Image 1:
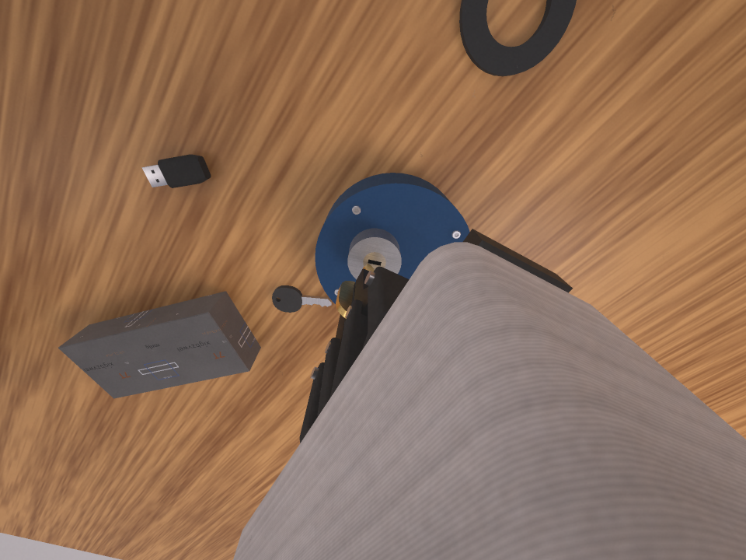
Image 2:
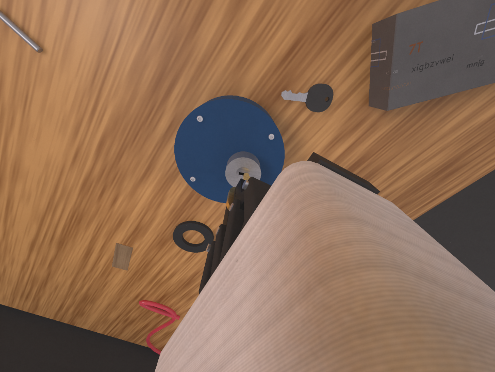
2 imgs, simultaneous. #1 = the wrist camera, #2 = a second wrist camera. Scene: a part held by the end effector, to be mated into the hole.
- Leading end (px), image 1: [367, 265]
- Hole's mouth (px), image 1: [374, 262]
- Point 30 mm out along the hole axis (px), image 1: [374, 291]
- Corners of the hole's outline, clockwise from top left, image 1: [368, 259], [381, 262], [380, 265], [367, 263]
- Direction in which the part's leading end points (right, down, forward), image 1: [-0.01, -0.47, 0.88]
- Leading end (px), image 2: [247, 174]
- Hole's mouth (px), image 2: [243, 174]
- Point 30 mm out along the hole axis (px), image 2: [242, 193]
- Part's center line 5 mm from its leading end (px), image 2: [247, 177]
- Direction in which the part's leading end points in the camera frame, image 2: [0.01, -0.53, 0.85]
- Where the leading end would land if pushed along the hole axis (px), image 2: [247, 173]
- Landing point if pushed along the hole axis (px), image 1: [368, 263]

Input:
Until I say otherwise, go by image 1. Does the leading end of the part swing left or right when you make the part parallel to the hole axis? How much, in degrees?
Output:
Hard to tell from this view: somewhere between 6 degrees left and 24 degrees right. A closer look or another angle would help.

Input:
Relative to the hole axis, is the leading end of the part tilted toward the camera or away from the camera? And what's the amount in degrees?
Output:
Hard to tell from this view: probably between 11 degrees toward and 22 degrees away. I'd look again from closer, or from another side.

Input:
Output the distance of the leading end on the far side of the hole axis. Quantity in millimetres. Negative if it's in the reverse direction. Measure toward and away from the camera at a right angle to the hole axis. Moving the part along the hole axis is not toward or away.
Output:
0.9

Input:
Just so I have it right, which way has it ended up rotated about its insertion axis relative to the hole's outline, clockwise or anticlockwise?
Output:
Clockwise

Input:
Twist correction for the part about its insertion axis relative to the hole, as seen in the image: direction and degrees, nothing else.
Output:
counterclockwise 13°

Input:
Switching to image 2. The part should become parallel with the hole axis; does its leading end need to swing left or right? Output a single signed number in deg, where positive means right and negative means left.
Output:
0

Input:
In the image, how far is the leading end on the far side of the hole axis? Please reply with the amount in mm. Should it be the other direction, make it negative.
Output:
-0.9
